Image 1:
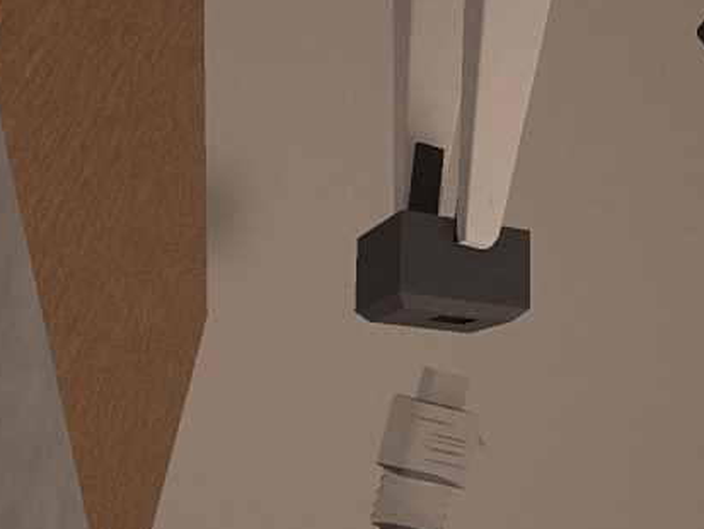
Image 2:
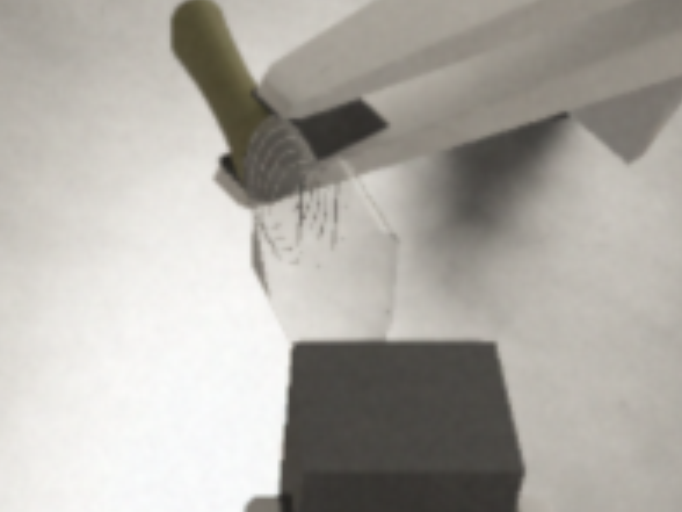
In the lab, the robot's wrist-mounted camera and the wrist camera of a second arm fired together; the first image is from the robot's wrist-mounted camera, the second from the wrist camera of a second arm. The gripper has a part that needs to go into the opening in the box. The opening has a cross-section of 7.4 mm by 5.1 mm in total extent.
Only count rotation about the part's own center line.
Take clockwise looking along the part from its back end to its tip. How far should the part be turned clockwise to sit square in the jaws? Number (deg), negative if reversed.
-17
